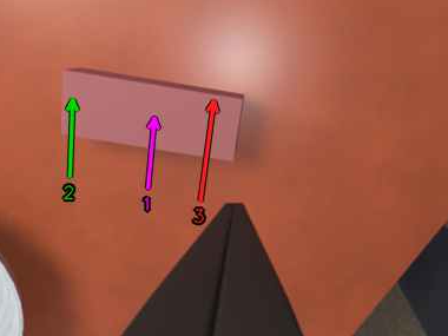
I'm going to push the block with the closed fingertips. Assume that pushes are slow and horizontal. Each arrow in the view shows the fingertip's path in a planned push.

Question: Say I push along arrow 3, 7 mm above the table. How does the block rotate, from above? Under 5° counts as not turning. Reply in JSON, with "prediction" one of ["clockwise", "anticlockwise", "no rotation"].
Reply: {"prediction": "anticlockwise"}
